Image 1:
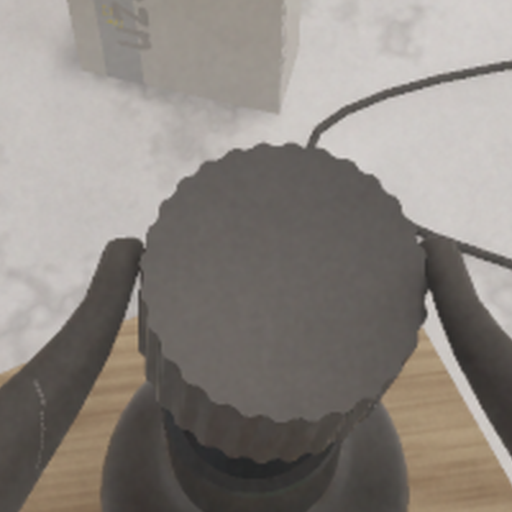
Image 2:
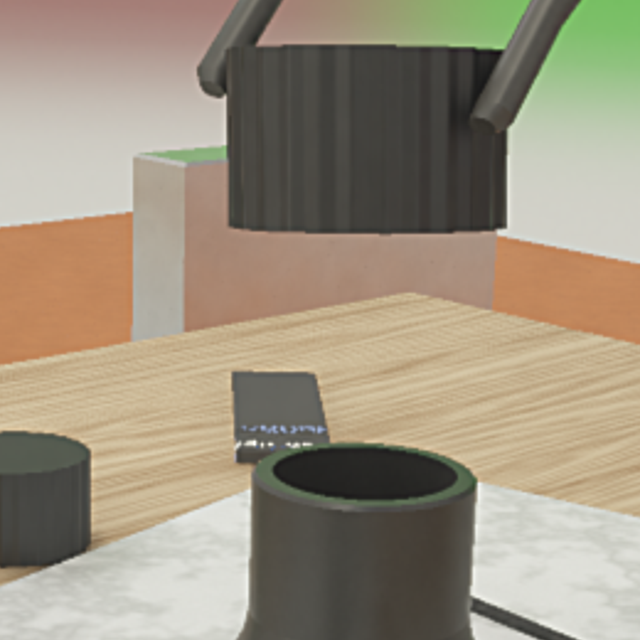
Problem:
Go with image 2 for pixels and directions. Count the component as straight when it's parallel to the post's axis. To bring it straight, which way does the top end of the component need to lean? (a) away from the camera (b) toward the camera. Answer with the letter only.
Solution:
b
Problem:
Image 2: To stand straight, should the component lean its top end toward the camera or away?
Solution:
toward
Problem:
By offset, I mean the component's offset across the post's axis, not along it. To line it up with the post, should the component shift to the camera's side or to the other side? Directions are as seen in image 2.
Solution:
the camera's side
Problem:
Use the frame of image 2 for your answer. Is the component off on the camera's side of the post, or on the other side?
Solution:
the other side
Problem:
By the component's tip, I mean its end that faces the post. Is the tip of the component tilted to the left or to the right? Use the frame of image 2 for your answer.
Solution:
The tip is tilted to the right.
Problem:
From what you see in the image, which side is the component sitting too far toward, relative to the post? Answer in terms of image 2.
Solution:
The left
